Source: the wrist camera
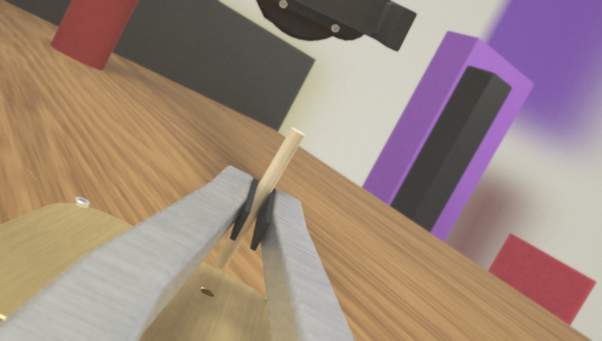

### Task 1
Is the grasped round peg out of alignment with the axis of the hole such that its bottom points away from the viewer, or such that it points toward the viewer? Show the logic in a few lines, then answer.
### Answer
If it were straight, the grasped round peg would be seen about 72° from end-on
It's seen about 69° from end-on
Its tail end leans 72 - 69 = 3° toward the viewer, so its bottom points away from the viewer
=> away
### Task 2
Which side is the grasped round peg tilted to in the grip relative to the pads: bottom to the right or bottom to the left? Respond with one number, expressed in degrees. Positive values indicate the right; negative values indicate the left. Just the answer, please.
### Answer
-2
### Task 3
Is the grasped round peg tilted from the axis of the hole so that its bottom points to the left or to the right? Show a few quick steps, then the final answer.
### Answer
Bottom at [219, 264]
30 mm back along its center line: [267, 184]
If it were straight, that would be at [263, 181]
The difference has a component of 4.3 px to the right
At about 3.25 px/mm, that's 4.3 / 3.25 = 1.3 mm
Its tail end leans asin(1.3 / 30) = 2° that way, so its bottom points to the left
=> left
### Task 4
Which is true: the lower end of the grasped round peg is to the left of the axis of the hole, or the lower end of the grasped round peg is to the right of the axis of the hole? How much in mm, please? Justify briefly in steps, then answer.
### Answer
Bottom at [219, 264], hole at [207, 292]
Gap along the axis ≈ 9.7 mm
Pushed straight in, it lands at [205, 291]
Its miss has a component of 1.7 px to the left
Scale that way ≈ 3.16 px/mm
Offset = 1.7 / 3.16 = 0.5 mm
=> 0.5 mm left
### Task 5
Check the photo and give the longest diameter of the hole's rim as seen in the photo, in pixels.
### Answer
15
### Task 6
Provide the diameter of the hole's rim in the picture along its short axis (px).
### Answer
5
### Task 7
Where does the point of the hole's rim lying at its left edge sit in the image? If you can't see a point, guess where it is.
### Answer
[200, 288]
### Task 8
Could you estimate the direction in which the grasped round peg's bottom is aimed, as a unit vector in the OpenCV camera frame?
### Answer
[-0.51, 0.85, 0.16]
